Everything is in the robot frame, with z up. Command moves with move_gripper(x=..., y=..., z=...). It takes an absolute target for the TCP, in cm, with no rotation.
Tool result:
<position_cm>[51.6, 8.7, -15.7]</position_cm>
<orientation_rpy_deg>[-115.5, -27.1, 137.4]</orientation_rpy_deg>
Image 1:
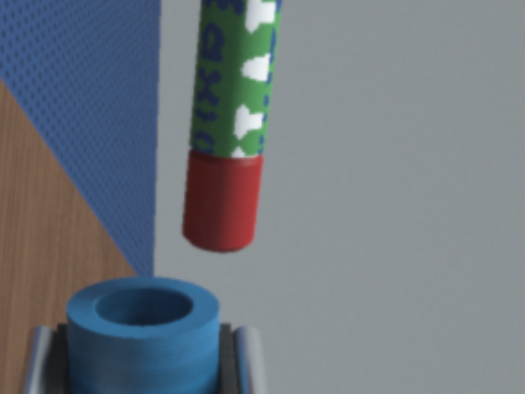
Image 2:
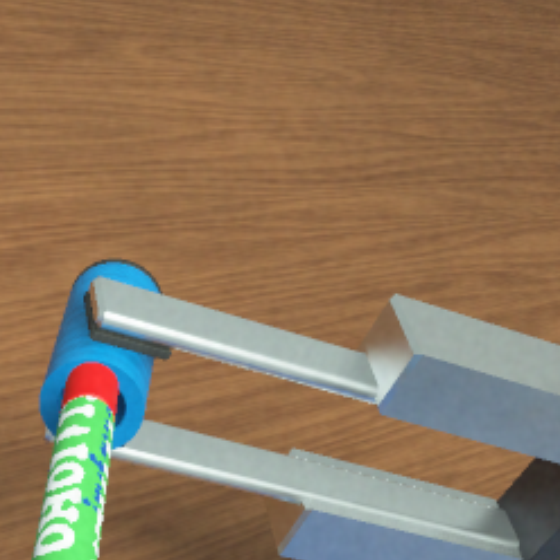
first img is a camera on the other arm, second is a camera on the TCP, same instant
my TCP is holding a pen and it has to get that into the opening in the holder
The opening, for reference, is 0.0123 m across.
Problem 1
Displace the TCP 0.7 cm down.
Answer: move_gripper(x=51.6, y=8.7, z=-16.4)
